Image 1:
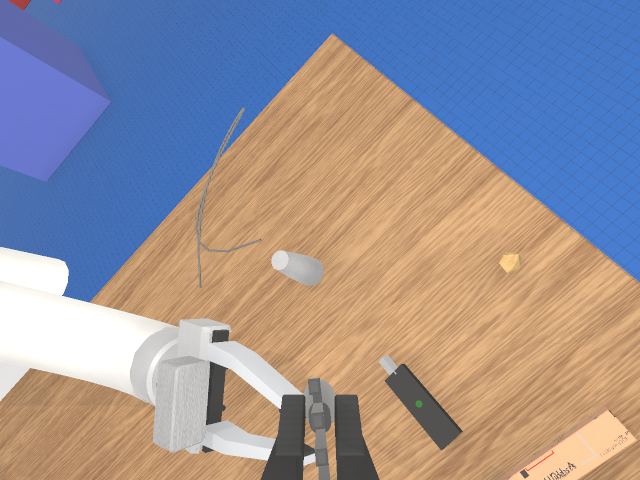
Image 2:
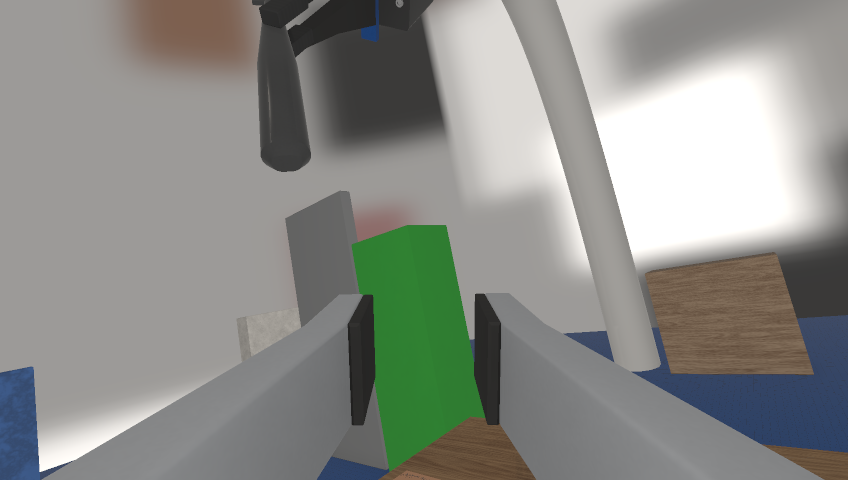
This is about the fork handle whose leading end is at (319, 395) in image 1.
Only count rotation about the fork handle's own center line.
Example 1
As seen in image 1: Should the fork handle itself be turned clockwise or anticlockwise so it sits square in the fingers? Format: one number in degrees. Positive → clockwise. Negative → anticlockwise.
+6
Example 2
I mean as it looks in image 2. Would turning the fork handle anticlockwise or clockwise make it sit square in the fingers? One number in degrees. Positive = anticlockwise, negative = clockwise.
+6
